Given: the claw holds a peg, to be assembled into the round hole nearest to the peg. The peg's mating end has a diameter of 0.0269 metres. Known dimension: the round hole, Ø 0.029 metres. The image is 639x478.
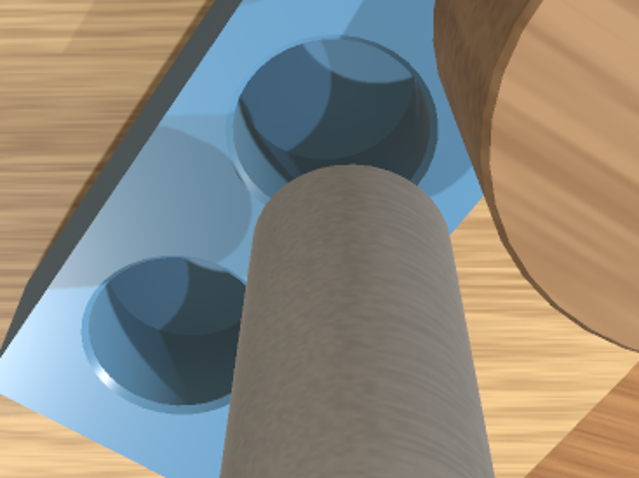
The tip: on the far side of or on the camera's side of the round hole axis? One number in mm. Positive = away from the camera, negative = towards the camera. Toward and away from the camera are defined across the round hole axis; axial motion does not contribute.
10.3
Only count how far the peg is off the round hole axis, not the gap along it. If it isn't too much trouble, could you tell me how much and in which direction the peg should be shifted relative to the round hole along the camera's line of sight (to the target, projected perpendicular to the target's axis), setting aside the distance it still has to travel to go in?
10.3 mm toward the camera
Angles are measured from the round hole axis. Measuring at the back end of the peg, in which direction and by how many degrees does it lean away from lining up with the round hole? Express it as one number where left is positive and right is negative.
+3°
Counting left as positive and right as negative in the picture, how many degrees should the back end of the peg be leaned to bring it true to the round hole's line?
-3°
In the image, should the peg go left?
Yes
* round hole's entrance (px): (331, 133)
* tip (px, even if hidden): (350, 243)
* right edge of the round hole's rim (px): (430, 122)
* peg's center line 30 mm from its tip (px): (354, 395)
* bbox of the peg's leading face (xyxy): [268, 170, 434, 311]
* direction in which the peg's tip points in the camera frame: [0.08, -0.39, 0.92]
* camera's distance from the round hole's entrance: 14.8 cm
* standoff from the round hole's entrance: 13.5 mm
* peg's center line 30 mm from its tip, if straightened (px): (368, 391)
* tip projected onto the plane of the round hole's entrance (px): (344, 194)
